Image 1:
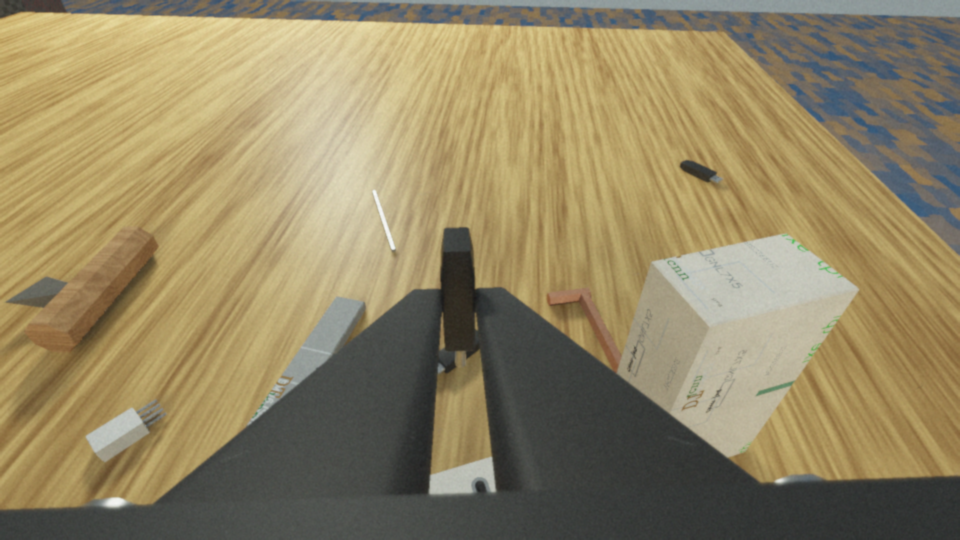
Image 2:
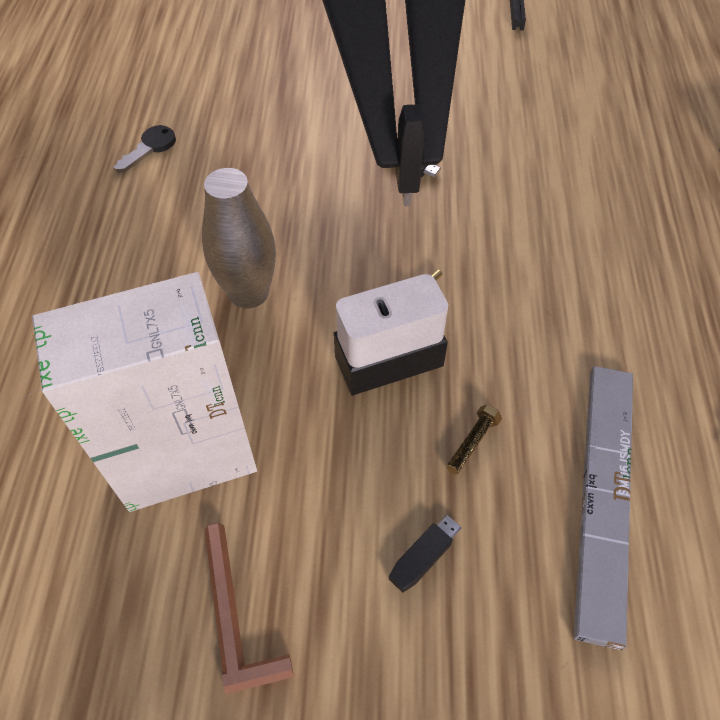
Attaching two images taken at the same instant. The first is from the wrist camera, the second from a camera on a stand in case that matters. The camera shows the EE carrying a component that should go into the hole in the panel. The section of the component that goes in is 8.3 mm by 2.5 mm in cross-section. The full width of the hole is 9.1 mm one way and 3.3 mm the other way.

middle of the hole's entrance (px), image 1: (482, 494)
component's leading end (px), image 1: (460, 354)
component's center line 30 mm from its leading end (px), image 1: (457, 258)
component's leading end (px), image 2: (406, 198)
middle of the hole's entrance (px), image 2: (382, 307)
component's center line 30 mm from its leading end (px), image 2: (411, 126)
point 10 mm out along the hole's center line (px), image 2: (383, 292)
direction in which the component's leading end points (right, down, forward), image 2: [0.00, 0.54, 0.84]
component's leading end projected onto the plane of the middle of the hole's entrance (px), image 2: (398, 313)
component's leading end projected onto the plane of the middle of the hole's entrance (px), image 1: (463, 483)
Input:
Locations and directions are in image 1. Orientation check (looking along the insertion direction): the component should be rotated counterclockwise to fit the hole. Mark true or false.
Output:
True
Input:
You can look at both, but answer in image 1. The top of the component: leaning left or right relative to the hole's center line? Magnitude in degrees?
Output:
0°
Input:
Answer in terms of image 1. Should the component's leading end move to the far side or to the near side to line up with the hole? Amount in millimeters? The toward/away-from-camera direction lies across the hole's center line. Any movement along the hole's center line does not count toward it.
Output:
near side, 3.5 mm
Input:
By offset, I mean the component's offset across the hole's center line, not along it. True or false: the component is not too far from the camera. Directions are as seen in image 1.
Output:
False
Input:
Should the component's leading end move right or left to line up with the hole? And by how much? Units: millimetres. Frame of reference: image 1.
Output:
right, 6.2 mm
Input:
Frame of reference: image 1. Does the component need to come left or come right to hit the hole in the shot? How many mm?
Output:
Right, 6.2 mm
